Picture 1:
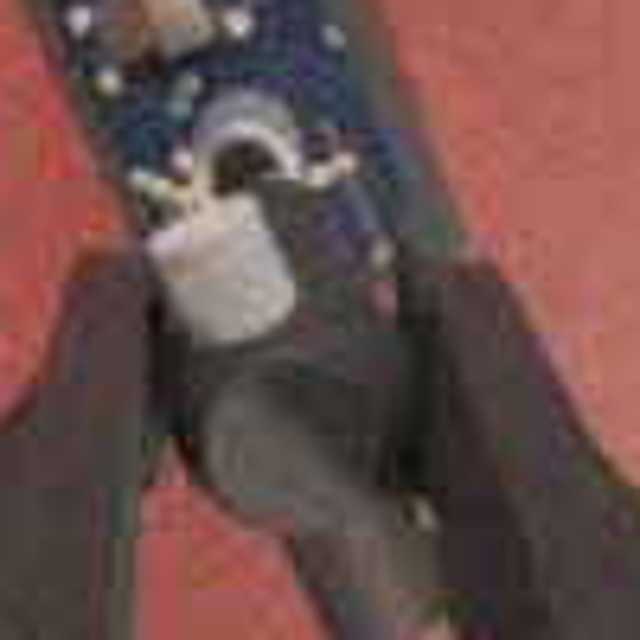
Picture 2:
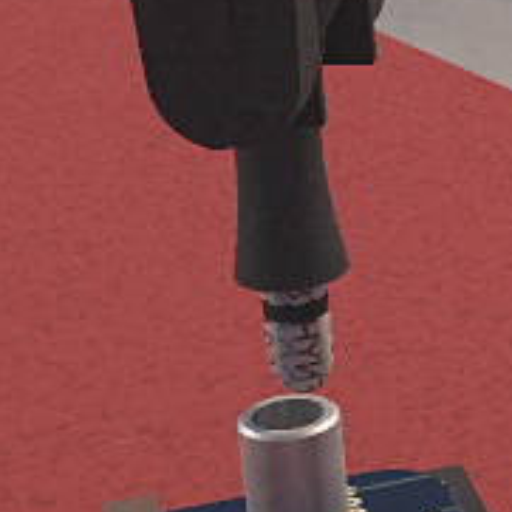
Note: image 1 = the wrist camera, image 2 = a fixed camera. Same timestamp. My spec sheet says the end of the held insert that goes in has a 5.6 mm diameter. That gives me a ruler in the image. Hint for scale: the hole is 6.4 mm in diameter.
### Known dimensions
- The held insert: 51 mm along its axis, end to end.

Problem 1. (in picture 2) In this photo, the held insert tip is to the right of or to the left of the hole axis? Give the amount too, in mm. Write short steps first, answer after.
Tip at (304,385), hole at (288,414)
Gap along the axis ≈ 1.9 mm
Pushed straight in, it lands at (306,404)
Its miss has a component of 19.1 px to the right
Scale that way ≈ 11.63 px/mm
Offset = 19.1 / 11.63 = 1.6 mm
=> 1.6 mm right
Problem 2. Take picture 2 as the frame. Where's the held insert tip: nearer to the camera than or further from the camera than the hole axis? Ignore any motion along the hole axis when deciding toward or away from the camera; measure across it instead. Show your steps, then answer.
Picture 2: tip at (304,385), hole at (288,414)
Picture 1: tip at (272,199), hole at (246,179)
Let g be the gap along the axis, d the offset away from picture 2's camera, and s the offset to the right in picture 2
s ≈ 1.6 mm
In picture 2 it looks 2.4 mm out along the axis: 0.9 g + 0.43 d = 2.4
In picture 1 it looks 2.0 mm across the axis (right is positive): 0.97 d + 0.26 s = 2.0
Solving: g = 1.9 mm, d = 1.6 mm
=> further
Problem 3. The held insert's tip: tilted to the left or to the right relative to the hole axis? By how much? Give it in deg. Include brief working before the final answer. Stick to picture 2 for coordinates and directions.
Tip at (304,385)
20 mm back along its center line: (281,175)
If it were straight, that would be at (282,175)
The difference has a component of 1.2 px to the left
At about 11.93 px/mm, that's 1.2 / 11.93 = 0.1 mm
Its tail end leans asin(0.1 / 20) = 0° that way
=> 0 degrees
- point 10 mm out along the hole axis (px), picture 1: (247,215)
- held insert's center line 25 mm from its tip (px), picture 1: (280,300)
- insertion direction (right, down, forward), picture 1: [0.02, -0.16, 0.99]
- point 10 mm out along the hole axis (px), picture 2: (277,310)
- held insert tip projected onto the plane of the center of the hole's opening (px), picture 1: (271,193)
